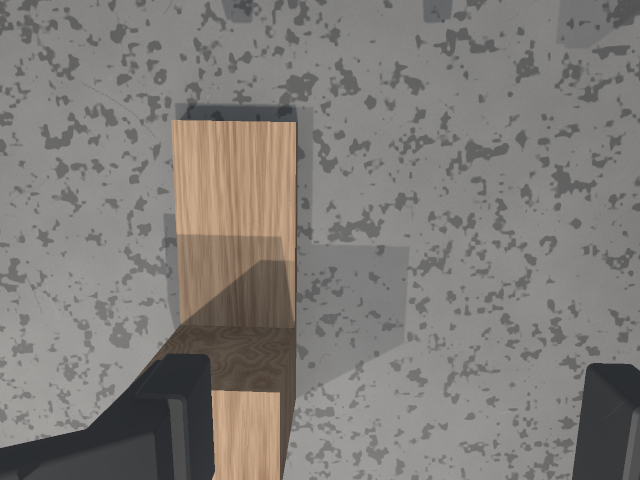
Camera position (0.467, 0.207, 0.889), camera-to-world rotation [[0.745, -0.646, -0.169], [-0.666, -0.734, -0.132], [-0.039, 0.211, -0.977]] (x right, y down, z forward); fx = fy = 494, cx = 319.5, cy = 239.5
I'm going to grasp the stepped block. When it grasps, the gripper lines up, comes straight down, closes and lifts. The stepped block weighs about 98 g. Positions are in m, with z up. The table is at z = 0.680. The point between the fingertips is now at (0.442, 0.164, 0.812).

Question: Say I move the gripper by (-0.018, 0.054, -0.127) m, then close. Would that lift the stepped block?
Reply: Yes.
